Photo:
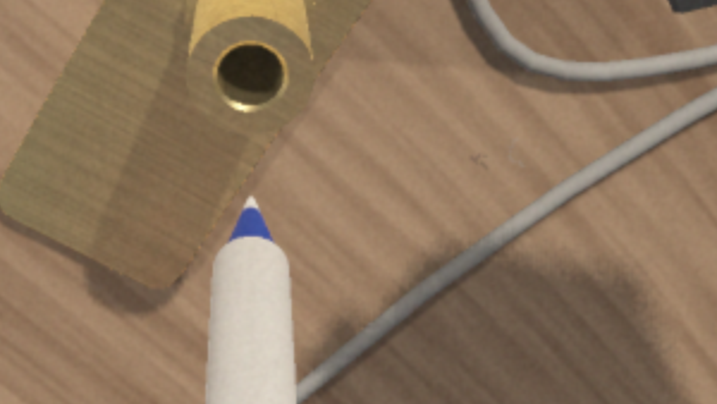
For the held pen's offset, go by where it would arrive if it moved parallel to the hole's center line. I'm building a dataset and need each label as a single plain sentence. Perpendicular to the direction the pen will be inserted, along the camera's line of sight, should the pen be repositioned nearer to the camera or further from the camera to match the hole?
It should be repositioned nearer to the camera.
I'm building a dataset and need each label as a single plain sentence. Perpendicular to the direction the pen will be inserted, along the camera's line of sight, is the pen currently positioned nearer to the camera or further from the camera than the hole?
It is positioned further from the camera.
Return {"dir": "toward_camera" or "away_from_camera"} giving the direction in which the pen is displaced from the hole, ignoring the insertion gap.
{"dir": "away_from_camera"}
